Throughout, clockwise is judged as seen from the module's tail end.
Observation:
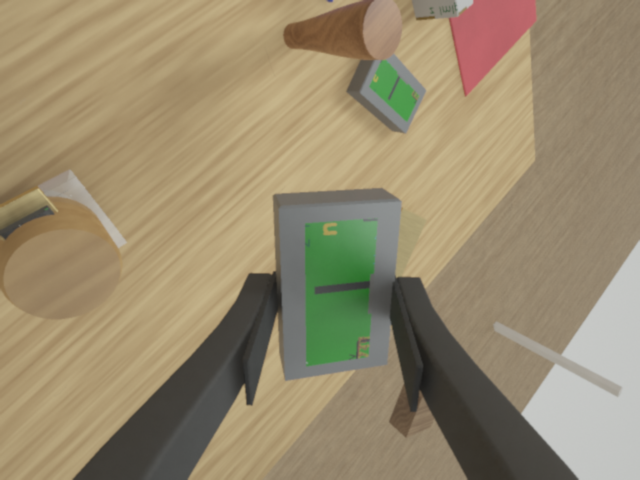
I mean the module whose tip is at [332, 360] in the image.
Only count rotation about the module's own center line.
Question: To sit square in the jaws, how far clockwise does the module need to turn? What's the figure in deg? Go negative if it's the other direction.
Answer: 16
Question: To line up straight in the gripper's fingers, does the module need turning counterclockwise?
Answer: No
